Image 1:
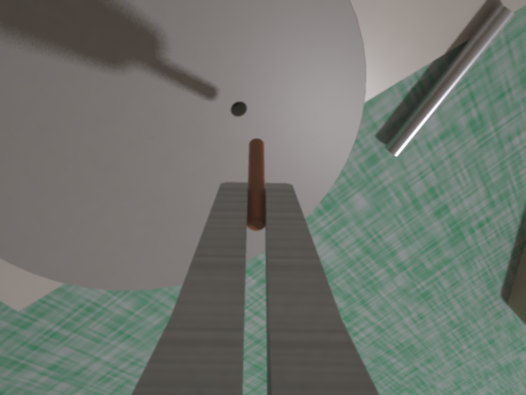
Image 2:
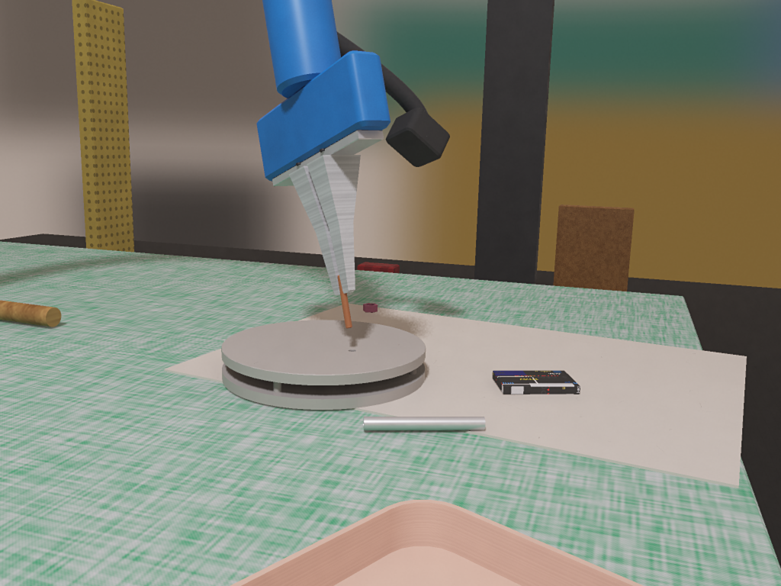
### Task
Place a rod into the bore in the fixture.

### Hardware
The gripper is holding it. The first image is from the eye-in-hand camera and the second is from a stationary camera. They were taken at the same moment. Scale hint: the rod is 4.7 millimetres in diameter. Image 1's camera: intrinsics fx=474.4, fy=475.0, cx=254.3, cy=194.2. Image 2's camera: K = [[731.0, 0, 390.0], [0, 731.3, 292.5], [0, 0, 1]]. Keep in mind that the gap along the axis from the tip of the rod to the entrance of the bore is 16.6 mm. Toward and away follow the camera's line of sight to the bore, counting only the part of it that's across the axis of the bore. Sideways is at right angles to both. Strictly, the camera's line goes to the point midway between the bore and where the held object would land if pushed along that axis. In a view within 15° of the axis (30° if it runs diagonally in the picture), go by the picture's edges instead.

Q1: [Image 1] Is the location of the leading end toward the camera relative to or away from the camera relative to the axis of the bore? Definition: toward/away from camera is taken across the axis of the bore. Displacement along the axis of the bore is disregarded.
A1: away

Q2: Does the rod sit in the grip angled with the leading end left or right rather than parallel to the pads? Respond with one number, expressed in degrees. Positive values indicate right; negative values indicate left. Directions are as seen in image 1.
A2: 0

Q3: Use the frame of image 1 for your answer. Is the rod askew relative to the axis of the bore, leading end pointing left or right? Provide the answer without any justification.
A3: right

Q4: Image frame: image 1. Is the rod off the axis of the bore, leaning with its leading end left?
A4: no
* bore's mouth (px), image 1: (238, 109)
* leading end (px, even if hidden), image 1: (256, 143)
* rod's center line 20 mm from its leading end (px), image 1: (256, 183)
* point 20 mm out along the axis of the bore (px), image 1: (256, 140)
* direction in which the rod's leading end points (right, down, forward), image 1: [0.01, -0.63, 0.78]
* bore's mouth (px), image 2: (352, 350)
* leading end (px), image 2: (349, 328)
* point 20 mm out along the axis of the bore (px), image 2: (352, 322)
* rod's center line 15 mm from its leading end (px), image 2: (345, 306)
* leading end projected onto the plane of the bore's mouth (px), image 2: (348, 351)
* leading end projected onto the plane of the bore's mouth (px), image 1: (241, 118)

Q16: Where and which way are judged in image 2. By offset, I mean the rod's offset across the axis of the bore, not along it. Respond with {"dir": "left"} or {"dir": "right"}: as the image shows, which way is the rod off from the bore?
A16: {"dir": "left"}

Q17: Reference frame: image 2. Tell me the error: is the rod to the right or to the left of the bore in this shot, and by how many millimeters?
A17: To the left, 2 millimeters

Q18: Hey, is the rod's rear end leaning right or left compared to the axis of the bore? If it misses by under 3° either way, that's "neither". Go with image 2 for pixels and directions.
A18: left

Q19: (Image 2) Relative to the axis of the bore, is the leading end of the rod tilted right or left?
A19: right
